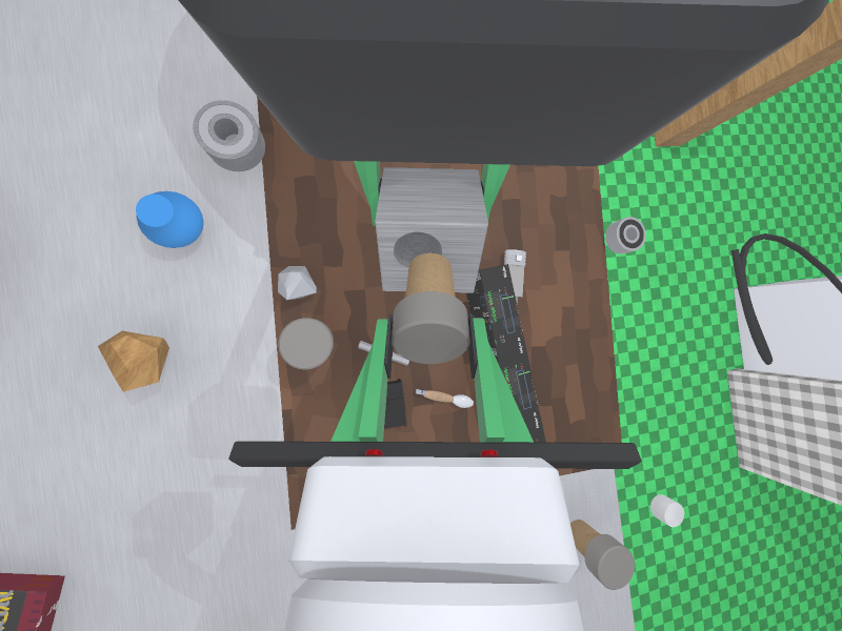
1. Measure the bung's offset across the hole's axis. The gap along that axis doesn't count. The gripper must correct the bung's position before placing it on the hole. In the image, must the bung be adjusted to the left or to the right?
To the left
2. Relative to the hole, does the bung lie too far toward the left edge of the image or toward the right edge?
It lies too far toward the right edge.
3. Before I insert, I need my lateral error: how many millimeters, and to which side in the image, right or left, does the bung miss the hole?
6.0 mm, right
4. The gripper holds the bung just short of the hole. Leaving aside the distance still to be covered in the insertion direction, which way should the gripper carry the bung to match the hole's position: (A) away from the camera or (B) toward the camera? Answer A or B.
B
